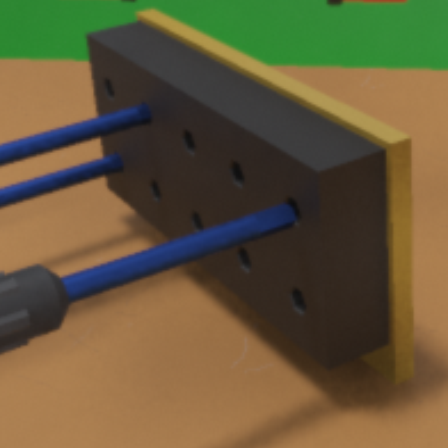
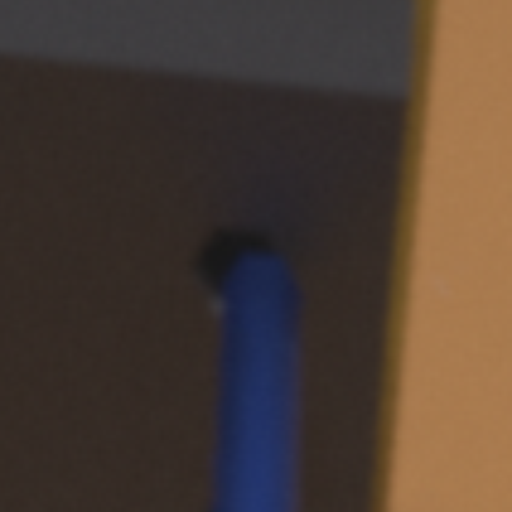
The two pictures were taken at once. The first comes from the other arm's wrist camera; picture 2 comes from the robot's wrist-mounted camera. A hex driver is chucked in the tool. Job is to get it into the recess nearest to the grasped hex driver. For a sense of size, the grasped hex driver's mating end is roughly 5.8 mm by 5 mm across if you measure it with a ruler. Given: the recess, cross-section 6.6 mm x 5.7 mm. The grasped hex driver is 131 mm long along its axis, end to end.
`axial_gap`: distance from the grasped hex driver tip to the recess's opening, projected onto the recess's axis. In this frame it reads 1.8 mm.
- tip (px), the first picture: (290, 214)
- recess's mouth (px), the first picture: (292, 210)
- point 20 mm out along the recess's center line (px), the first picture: (216, 236)
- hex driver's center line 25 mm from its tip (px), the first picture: (196, 246)
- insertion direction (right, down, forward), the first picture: [0.85, -0.28, 0.44]
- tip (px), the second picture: (262, 286)
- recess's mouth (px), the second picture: (239, 271)
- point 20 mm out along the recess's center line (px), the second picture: (220, 437)
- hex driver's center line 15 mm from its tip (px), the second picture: (258, 403)
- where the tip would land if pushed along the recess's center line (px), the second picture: (264, 272)
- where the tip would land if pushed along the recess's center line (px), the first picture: (296, 212)
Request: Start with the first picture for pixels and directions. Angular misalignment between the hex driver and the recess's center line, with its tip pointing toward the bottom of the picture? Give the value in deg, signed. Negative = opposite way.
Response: 1
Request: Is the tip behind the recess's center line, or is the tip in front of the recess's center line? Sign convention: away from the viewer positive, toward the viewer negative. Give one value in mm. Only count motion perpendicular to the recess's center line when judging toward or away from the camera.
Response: -1.7
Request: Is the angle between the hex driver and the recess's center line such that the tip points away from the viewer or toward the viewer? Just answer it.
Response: away
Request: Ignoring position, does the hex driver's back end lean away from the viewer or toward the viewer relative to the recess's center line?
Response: toward
